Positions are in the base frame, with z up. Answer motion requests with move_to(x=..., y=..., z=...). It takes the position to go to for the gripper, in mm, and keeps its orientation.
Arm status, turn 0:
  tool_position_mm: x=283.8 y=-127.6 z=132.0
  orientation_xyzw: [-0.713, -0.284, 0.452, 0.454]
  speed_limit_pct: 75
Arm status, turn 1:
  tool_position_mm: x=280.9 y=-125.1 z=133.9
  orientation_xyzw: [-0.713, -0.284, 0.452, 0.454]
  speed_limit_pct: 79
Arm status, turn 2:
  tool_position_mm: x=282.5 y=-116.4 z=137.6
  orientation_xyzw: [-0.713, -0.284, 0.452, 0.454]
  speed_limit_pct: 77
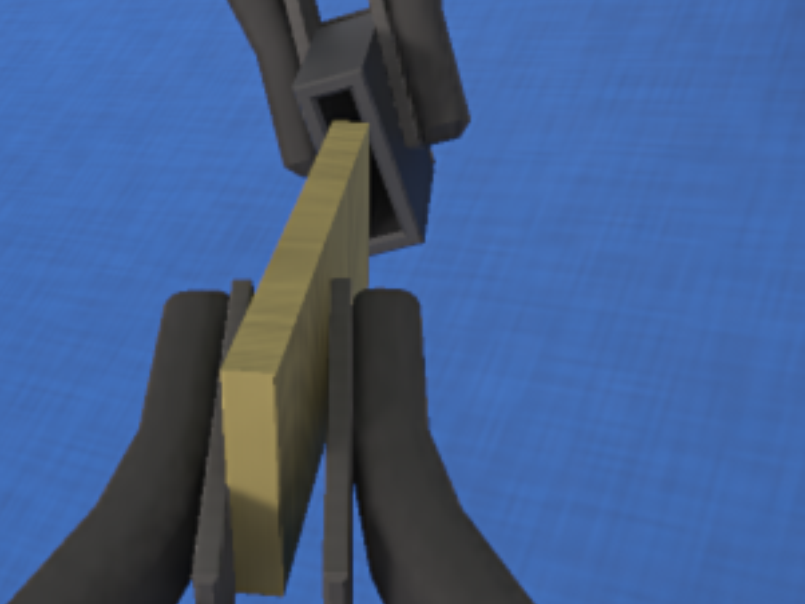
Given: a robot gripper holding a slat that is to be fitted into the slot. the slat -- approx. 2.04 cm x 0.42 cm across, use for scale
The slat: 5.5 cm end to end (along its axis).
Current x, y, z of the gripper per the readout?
x=282.5 y=-116.4 z=137.6
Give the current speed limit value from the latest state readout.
77%
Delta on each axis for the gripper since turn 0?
x=-1.3 y=11.2 z=5.6
